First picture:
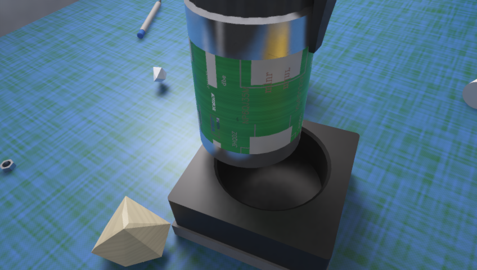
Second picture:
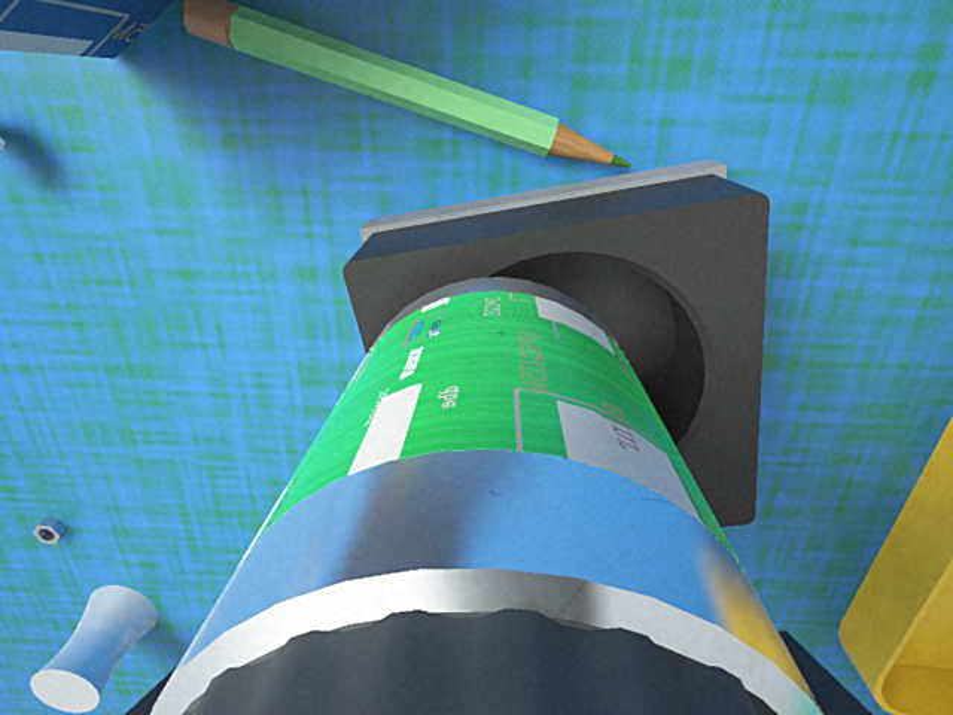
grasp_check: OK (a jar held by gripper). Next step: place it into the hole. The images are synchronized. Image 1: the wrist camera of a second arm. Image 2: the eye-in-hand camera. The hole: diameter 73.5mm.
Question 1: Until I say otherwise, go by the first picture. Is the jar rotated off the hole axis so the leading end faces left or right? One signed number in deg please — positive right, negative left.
-1
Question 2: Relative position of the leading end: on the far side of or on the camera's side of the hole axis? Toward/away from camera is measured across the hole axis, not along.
far side
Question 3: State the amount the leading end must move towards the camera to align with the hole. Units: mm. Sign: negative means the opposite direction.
+12
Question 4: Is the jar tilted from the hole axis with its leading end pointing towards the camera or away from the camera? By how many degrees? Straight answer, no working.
4° towards
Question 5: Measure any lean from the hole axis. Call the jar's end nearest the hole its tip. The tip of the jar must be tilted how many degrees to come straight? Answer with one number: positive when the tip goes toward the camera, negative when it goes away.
-4°
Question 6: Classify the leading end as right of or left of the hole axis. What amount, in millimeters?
15 mm left
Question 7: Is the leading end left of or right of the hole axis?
left
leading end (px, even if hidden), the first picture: [249, 132]
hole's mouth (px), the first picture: [271, 159]
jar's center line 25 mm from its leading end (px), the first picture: [250, 102]
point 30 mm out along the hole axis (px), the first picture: [273, 128]
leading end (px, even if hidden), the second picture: [495, 407]
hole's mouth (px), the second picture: [566, 394]
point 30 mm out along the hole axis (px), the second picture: [581, 462]
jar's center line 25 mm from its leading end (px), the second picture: [493, 463]
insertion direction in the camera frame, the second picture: [0.03, -0.43, 0.90]
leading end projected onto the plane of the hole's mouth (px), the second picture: [495, 382]
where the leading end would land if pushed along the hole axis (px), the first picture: [250, 145]
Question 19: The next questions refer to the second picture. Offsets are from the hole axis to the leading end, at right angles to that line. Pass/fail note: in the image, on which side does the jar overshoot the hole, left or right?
Left
